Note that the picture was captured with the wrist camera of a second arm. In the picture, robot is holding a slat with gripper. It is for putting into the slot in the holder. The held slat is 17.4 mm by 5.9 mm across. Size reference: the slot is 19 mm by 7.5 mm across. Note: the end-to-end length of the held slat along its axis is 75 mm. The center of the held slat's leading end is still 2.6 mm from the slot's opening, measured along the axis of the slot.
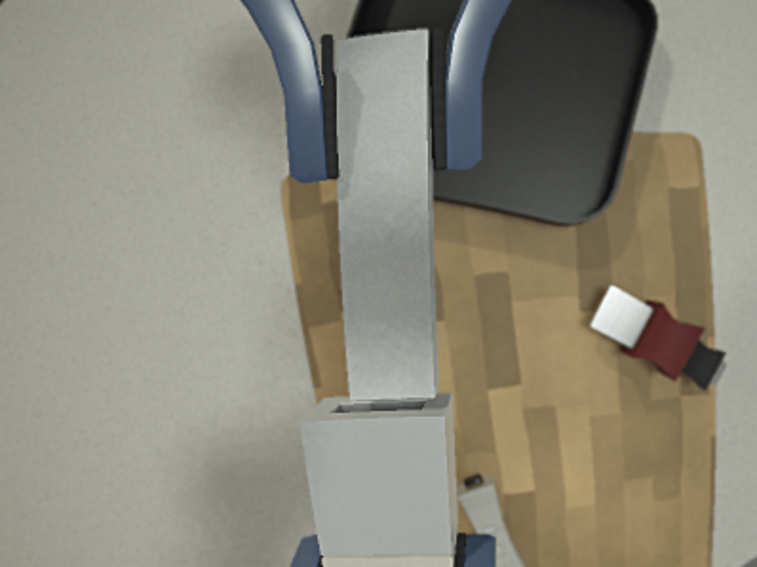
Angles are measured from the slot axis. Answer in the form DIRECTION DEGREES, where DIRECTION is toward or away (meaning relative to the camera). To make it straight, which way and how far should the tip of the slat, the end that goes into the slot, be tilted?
away 2

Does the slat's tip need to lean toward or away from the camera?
It needs to lean away from the camera.

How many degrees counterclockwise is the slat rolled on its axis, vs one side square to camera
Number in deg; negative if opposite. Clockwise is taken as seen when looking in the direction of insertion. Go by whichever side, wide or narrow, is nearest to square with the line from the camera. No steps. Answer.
-13

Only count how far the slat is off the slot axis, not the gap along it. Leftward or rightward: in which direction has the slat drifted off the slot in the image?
Rightward

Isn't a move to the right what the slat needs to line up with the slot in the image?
No

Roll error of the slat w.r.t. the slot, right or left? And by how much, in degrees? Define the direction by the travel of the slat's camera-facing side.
Left, 2 degrees

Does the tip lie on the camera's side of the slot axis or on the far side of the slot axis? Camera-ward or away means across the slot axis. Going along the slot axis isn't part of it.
Camera's side

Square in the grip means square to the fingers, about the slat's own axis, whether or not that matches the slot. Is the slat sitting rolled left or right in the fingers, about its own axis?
Left

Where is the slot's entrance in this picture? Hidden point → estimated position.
[379, 405]

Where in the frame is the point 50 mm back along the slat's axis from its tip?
[385, 151]

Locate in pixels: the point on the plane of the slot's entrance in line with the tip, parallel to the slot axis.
[395, 408]
